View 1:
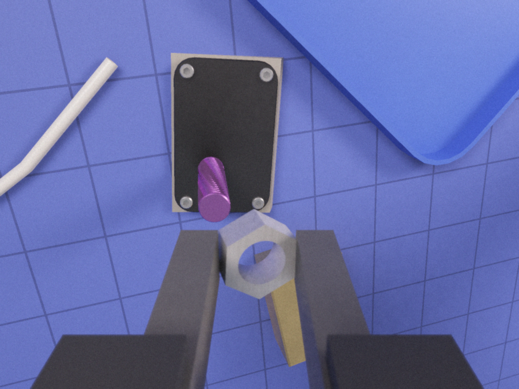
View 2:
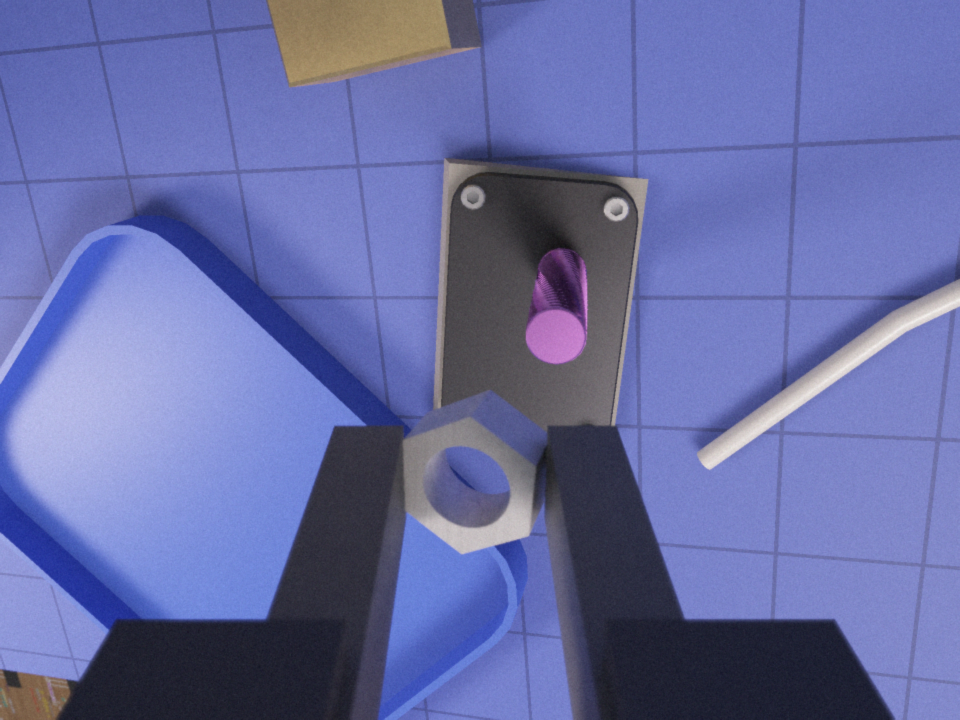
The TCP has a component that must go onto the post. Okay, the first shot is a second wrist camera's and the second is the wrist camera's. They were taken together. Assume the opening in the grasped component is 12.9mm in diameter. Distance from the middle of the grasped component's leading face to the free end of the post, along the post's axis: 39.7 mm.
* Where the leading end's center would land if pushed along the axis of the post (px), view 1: (239, 194)
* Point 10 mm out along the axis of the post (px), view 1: (215, 219)
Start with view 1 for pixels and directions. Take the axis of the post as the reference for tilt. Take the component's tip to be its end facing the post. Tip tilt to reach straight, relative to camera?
2° away from the camera.
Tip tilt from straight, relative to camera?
2° toward the camera.
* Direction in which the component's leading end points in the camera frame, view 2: [0.29, -0.34, 0.89]
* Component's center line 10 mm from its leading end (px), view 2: (466, 487)
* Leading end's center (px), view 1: (251, 245)
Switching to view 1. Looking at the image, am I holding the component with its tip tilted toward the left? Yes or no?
Yes
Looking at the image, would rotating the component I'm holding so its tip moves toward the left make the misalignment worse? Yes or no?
Yes
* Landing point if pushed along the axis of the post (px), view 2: (508, 359)
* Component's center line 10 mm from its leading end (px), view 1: (261, 262)
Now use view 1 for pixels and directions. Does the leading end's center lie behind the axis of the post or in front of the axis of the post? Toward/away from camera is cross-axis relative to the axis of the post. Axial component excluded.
In front
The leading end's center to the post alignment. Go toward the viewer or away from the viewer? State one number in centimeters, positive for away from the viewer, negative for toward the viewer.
0.40
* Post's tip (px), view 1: (214, 208)
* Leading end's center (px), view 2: (486, 455)
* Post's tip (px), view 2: (555, 337)
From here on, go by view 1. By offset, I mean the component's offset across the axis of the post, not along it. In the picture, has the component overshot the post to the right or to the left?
It has overshot to the right.
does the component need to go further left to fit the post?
yes
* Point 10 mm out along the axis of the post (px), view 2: (553, 356)
